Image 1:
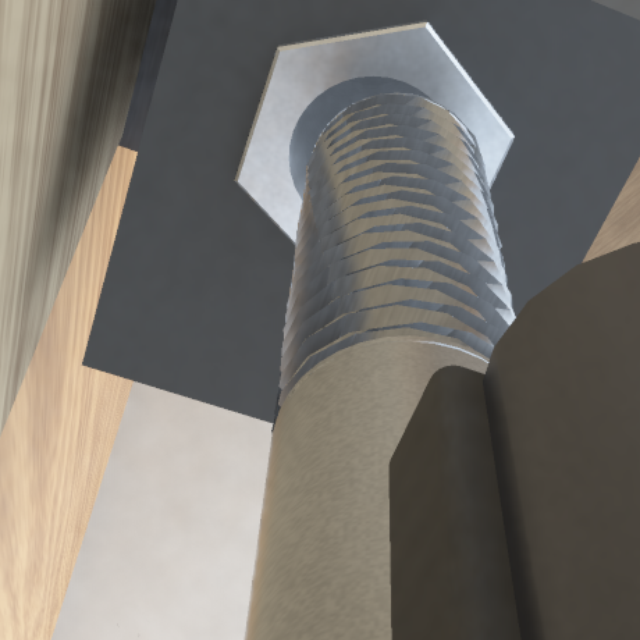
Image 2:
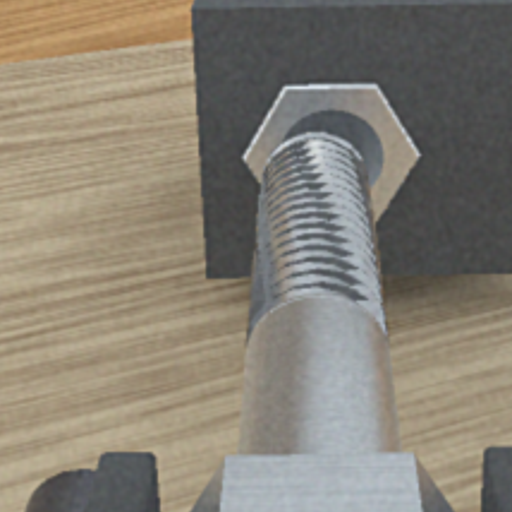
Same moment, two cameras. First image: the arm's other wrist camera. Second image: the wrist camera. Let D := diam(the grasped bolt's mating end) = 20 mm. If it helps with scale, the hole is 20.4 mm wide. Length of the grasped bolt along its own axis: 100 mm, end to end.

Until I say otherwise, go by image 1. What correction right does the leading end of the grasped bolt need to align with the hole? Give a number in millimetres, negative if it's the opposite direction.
-2.6
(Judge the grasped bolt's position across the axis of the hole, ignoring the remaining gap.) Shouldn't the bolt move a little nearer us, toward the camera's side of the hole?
No
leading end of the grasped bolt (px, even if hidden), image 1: (394, 176)
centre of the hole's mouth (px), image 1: (372, 160)
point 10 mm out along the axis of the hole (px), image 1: (372, 193)
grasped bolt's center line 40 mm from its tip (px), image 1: (402, 368)
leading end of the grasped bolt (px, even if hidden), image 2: (314, 179)
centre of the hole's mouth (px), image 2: (331, 158)
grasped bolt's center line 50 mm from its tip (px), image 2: (317, 350)
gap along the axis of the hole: 11.4 mm
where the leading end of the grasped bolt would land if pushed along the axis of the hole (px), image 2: (314, 151)
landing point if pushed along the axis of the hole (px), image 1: (393, 139)
